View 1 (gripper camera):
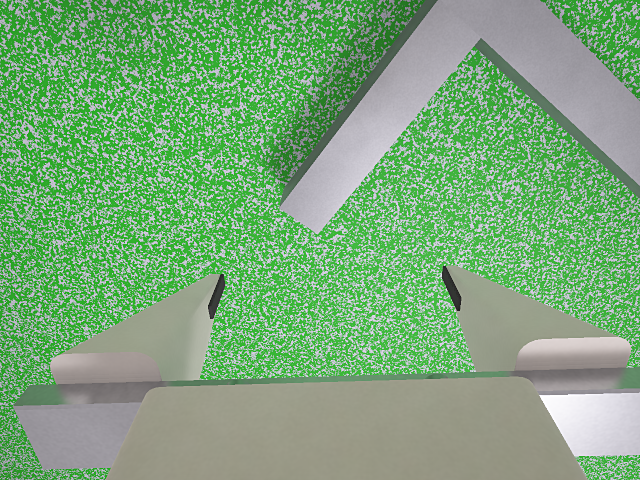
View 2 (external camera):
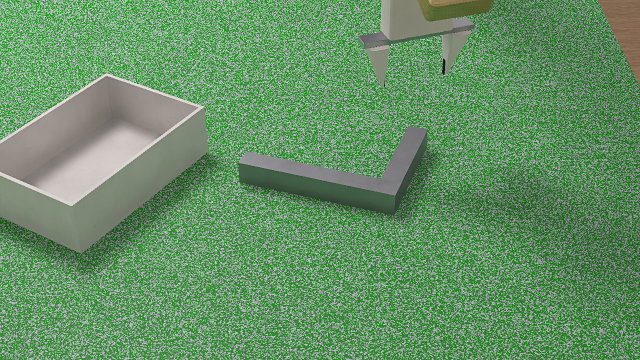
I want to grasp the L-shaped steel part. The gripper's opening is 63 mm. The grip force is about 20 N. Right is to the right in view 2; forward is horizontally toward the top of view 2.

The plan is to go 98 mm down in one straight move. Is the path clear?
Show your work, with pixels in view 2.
Path of the gripper's tip: (413, 79) to (409, 160)
Height above the table: 91 mm to -7 mm
After 92 mm, a finger hits the table at (438, 150).
Answer: No.
